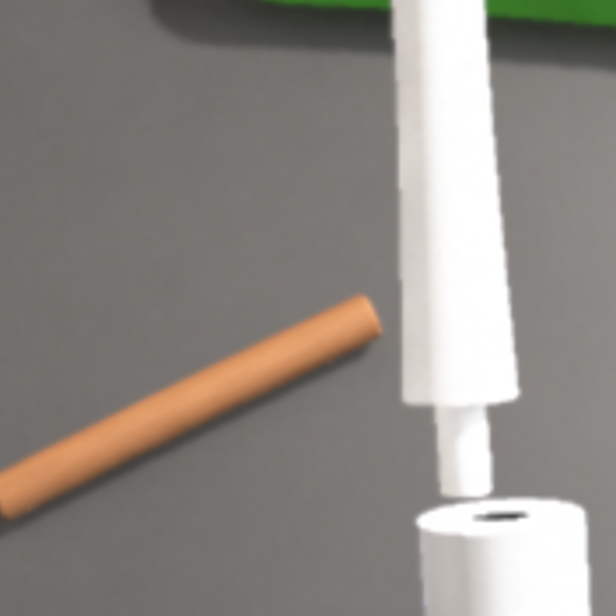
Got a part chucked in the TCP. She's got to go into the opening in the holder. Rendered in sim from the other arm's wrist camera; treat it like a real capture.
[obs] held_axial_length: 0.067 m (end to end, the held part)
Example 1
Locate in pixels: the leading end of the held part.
(465, 492)
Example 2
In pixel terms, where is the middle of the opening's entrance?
(500, 516)
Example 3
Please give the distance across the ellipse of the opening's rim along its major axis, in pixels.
60 px
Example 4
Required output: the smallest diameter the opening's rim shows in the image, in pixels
11 px
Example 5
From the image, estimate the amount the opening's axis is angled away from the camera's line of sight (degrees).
79°
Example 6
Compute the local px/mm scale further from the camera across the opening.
2.7
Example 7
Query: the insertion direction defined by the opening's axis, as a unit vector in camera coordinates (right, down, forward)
[0.05, 0.98, 0.20]
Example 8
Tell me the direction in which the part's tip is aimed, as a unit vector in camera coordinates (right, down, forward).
[0.05, 0.98, 0.20]
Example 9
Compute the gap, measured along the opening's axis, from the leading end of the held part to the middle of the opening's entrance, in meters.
0.000 m
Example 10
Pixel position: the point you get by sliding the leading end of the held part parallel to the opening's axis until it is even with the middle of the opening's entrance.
(465, 494)
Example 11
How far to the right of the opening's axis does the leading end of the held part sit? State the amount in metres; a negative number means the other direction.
-0.002
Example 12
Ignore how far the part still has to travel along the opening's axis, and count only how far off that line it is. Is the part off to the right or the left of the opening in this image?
The left
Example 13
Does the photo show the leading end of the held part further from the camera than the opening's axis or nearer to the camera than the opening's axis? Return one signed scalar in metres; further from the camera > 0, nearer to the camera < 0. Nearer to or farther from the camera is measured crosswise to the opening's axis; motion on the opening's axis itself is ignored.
0.010
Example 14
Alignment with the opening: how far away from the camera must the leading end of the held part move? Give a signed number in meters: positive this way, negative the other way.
-0.010
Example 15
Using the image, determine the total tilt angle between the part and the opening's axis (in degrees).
0°
